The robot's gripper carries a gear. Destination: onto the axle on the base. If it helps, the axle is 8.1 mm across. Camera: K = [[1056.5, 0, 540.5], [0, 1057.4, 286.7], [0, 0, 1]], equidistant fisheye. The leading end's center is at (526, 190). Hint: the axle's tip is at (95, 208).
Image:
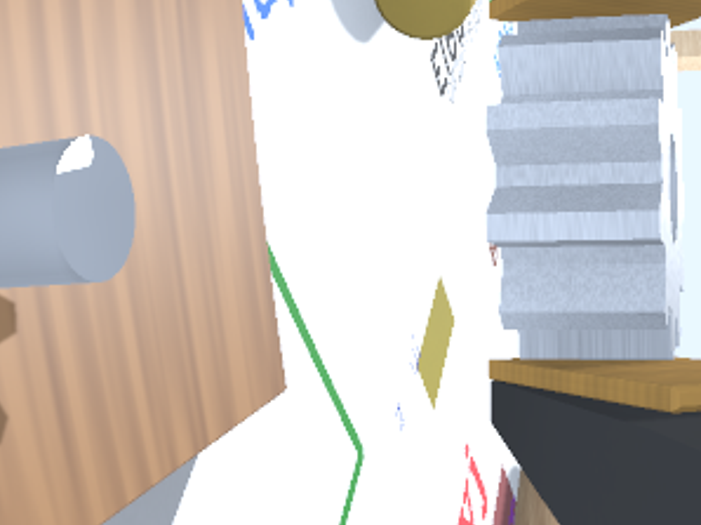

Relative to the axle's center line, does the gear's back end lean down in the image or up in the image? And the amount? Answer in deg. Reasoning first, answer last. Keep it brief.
Leading end at (526, 190)
10 mm back along its center line: (635, 188)
If it were straight, that would be at (635, 184)
The difference has a component of 4.0 px down in the image
At about 11.19 px/mm, that's 4.0 / 11.19 = 0.4 mm
Its back end leans asin(0.4 / 10) = 2° that way, so its leading end points up in the image
Final answer: 2° down

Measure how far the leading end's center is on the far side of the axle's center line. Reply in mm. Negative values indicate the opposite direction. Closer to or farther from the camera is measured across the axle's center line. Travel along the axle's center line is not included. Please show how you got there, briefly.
Leading end at (526, 190), axle at (95, 208)
Gap along the axis ≈ 14.3 mm
Pushed straight on, it lands at (378, 200)
Its miss has a component of 265.4 px away from the camera
Scale that way ≈ 5.82 px/mm
Offset = 265.4 / 5.82 = 45.6 mm
Final answer: 45.6

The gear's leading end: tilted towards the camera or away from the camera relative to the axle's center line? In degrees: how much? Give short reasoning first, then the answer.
If it were straight, the gear would be seen about 78° from end-on
It's seen about 78° from end-on
Its back end leans 78 - 78 = 0°
Final answer: 0°

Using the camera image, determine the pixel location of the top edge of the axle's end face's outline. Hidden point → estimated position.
(91, 135)

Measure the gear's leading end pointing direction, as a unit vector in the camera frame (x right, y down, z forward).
[-0.98, 0.01, 0.20]
